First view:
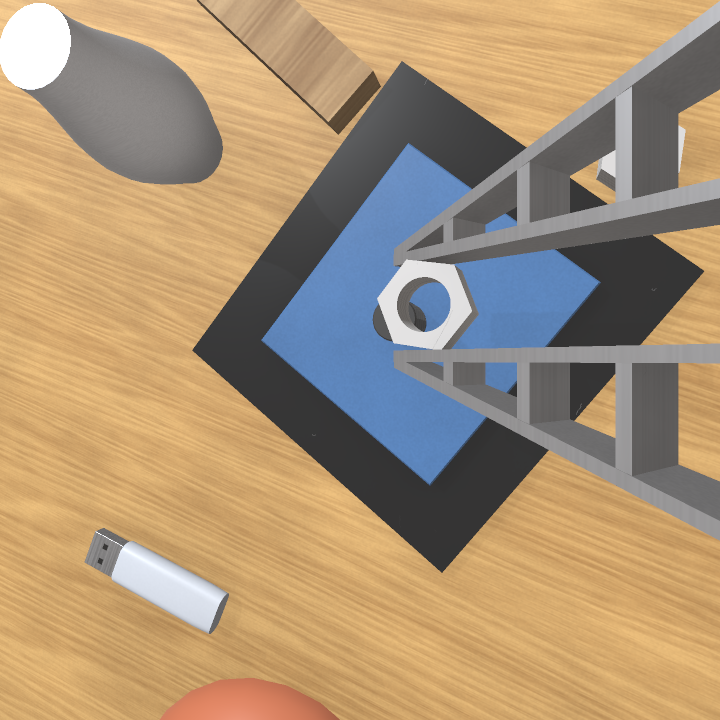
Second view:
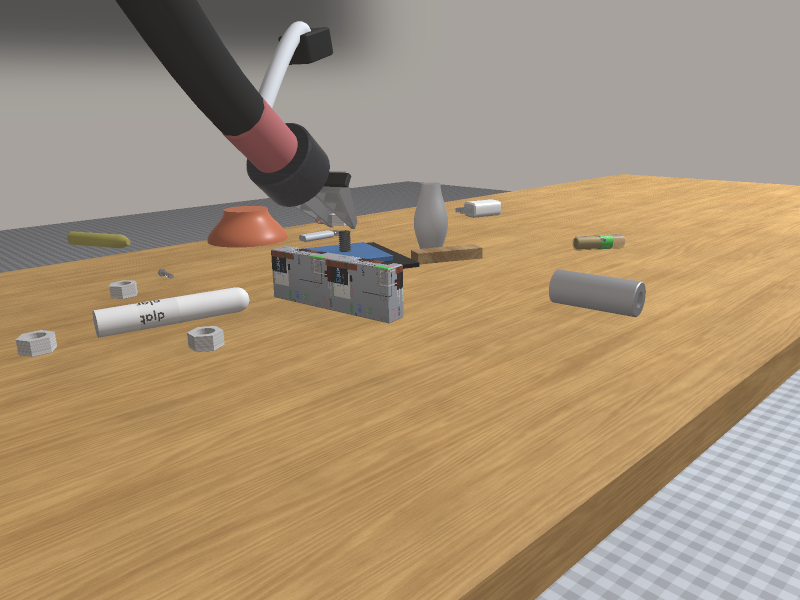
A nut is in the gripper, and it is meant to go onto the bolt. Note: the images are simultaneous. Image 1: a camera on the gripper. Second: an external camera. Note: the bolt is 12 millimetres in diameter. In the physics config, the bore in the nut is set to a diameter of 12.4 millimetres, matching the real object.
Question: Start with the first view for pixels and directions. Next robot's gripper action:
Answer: Tilt the nut's tail end 5° to the right, pivoting on its leading end. Shift the nut 11.2 mm to the left and 1.9 mm toward the bottom of the picture. Then slide it straight on.
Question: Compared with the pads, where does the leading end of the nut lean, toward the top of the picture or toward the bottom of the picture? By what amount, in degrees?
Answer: 0°
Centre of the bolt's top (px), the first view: (394, 318)
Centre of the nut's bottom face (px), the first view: (433, 308)
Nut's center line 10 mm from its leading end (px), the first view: (423, 304)
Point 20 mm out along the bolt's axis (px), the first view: (377, 313)
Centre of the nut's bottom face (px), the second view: (339, 225)
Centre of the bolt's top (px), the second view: (344, 231)
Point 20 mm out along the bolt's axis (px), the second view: (343, 210)
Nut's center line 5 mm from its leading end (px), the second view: (339, 219)
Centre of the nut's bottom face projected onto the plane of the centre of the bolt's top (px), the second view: (340, 233)
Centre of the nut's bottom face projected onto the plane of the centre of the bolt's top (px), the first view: (437, 310)
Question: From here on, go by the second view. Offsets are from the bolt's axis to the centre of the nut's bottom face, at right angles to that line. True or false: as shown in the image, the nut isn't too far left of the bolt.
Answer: False
